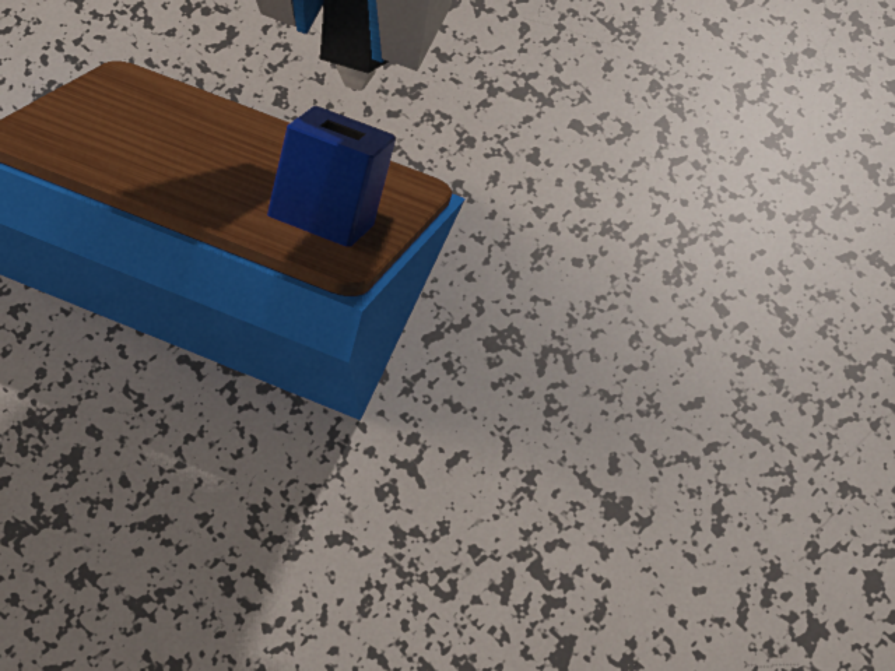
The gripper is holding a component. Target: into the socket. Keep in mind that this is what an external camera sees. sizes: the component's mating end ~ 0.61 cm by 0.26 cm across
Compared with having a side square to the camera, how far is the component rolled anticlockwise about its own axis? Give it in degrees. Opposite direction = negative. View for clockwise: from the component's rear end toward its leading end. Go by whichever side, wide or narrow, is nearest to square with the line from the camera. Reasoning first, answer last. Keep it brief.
Across its leading end, its midline runs from (347, 85) to (362, 90)
Square to the camera, that would run from (346, 87) to (363, 88)
So it's rolled about 29° clockwise
Answer: -29
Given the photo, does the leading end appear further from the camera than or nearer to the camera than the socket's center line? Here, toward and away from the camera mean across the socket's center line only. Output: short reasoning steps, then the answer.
Leading end at (354, 87), socket at (342, 129)
Gap along the axis ≈ 8.6 mm
Pushed straight in, it lands at (343, 133)
Its miss has a component of 2.9 px nearer to the camera
Scale that way ≈ 2.25 px/mm
Offset = 2.9 / 2.25 = 1.3 mm
Answer: Nearer
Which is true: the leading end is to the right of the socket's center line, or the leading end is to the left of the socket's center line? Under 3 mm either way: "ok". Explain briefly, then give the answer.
Leading end at (354, 87), socket at (342, 129)
Gap along the axis ≈ 8.6 mm
Pushed straight in, it lands at (343, 133)
Its miss has a component of 1.5 px to the right
Scale that way ≈ 5.79 px/mm
Offset = 1.5 / 5.79 = 0.3 mm
Answer: ok
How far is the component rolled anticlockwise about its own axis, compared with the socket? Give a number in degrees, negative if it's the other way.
-9
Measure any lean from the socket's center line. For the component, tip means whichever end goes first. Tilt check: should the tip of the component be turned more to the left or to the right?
left
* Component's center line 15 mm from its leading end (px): (361, 3)
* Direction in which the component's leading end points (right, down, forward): [-0.10, 0.87, 0.49]
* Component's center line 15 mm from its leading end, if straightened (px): (374, 5)
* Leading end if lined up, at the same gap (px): (353, 84)
